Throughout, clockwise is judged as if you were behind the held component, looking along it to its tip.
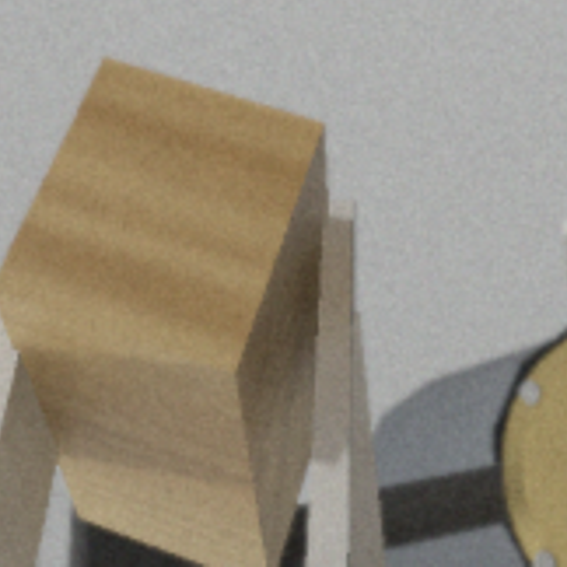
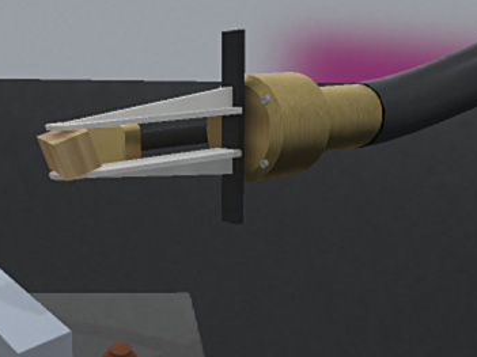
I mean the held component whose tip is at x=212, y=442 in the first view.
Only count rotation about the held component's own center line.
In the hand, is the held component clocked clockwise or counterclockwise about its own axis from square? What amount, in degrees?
Clockwise, 17.2 degrees
